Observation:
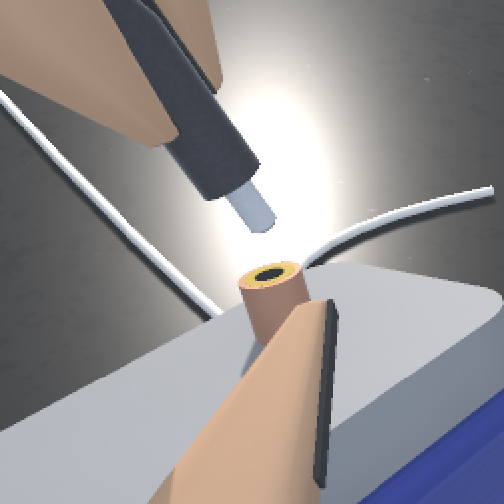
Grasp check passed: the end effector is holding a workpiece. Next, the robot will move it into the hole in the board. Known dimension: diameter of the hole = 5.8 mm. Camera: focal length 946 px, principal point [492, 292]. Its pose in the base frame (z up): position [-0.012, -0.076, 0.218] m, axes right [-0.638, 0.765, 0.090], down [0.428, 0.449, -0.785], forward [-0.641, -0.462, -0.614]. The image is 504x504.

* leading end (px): [266, 227]
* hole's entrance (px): [269, 274]
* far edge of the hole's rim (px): [268, 269]
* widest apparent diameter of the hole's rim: 31 px
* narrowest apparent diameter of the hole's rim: 10 px
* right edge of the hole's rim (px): [284, 270]
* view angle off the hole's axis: 70°
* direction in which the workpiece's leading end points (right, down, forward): [0.43, 0.73, 0.52]
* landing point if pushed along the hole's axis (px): [280, 274]
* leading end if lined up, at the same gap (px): [255, 228]

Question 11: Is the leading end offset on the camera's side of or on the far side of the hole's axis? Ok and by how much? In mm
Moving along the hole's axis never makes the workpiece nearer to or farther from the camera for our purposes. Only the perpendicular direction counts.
camera's side, 1.4 mm

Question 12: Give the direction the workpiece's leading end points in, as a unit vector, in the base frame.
[-0.30, 0.42, -0.86]

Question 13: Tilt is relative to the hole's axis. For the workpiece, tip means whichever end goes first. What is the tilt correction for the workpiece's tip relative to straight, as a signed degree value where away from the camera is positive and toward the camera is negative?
-5°

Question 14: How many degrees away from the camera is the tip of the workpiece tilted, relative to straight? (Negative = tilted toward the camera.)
5°

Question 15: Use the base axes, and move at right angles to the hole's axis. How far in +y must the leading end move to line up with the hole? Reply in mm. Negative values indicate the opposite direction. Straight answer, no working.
-2.1

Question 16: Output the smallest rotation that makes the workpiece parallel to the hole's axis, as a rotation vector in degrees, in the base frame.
[-5, -16, -6]

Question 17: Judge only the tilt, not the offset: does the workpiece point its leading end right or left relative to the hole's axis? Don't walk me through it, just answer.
right

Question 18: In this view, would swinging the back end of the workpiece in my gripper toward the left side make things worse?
Yes
